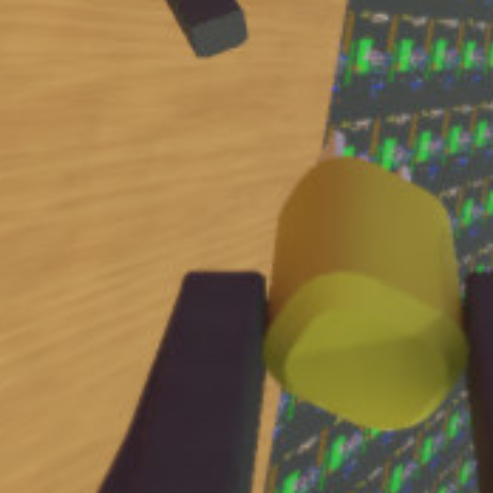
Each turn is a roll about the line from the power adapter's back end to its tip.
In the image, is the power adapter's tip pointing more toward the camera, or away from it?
away
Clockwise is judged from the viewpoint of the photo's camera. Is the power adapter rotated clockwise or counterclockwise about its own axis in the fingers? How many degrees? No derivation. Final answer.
31 degrees clockwise
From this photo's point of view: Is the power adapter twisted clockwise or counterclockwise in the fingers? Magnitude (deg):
31 degrees clockwise
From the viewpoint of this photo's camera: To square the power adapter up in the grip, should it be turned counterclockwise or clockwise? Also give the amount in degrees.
31 degrees counterclockwise
